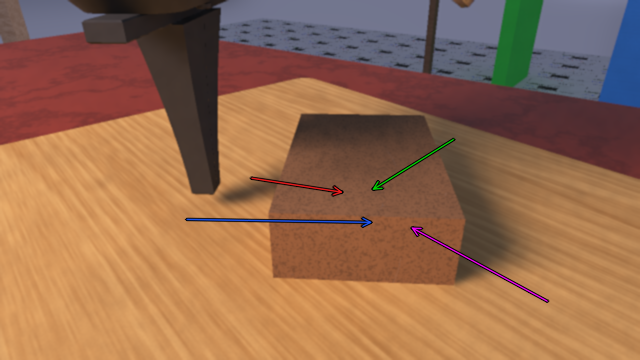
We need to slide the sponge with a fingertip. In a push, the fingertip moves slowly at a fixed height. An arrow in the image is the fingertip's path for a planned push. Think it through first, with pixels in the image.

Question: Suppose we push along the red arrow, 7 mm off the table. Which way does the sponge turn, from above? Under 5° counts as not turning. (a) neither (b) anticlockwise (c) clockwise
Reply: Center of mass: [362, 181]
Path: [251, 178] to [341, 192]
The line of the push goes through the center of mass.
That leaves almost no lever to turn it.
Answer: a
